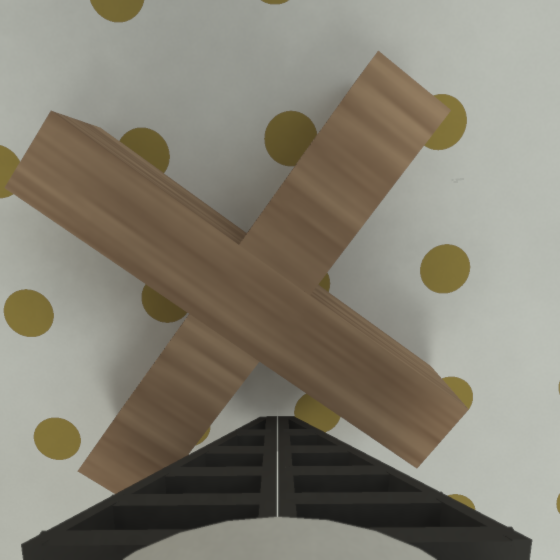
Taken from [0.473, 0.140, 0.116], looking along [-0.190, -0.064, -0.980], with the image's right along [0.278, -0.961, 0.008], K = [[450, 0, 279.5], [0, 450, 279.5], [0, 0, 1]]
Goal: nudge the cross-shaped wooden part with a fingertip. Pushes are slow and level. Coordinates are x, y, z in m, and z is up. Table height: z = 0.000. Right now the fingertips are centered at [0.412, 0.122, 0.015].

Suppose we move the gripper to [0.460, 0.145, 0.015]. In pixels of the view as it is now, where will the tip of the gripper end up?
[237, 236]

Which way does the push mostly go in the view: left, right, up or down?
up

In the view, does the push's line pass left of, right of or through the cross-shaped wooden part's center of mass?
Through it

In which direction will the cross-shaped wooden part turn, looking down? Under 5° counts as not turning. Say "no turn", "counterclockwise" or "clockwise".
no turn
